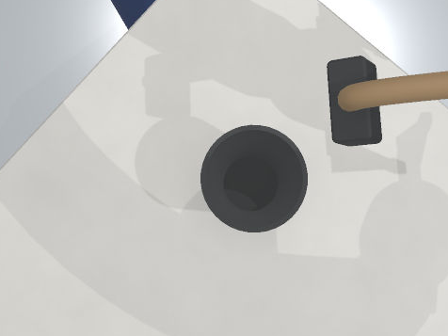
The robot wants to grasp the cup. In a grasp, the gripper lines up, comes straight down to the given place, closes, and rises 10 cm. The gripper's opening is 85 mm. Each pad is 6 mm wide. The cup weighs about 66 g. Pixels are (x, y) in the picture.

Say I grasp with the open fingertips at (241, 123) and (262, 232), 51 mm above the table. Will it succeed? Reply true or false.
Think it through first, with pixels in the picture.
Way in: clear.
The fingers overlap it by 46 mm from their tips.
Width at the pads: 70 mm
Once gripped, the pads press on it head-on.
Weight: about 66 g
Center of mass: (252, 181), 2 mm horizontally from the middle of where it's gripped
The pads can hold that.
Answer: true
